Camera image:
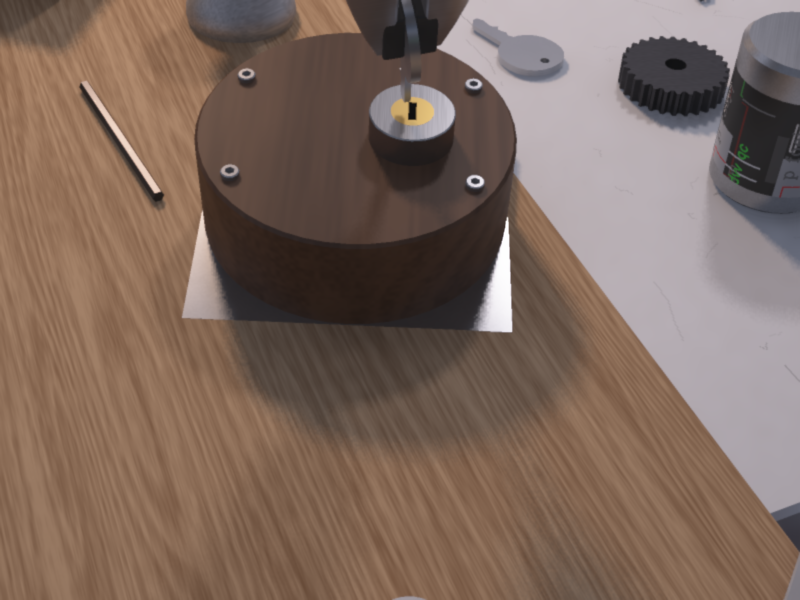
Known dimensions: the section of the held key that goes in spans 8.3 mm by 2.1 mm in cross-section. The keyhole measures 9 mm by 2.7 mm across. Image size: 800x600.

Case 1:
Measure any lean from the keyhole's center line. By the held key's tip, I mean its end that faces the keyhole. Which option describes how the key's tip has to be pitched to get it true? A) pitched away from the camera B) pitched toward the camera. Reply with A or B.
B
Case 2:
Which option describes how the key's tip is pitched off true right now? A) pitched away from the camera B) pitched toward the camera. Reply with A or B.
A
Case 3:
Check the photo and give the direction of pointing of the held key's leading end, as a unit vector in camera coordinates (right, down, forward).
[-0.01, 0.36, 0.93]
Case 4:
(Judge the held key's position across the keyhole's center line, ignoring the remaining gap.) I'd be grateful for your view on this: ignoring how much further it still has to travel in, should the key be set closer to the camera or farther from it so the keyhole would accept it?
closer
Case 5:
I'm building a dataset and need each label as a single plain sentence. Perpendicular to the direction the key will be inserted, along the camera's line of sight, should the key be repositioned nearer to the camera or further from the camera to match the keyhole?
It should be repositioned nearer to the camera.
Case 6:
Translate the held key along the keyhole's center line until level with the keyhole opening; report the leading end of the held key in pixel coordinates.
(404, 106)
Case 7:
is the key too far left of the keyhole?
yes
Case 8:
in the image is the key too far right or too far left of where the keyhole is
too far left
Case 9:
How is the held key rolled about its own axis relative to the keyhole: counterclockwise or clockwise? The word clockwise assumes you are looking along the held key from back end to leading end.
Counterclockwise
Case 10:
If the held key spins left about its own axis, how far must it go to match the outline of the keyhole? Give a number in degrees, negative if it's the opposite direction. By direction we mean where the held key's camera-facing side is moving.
+14
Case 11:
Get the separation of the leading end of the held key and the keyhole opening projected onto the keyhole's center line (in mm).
5 mm
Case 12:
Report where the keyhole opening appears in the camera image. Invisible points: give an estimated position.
(412, 111)
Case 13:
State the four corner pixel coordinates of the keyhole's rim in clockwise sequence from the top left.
(408, 102), (416, 102), (416, 120), (407, 120)
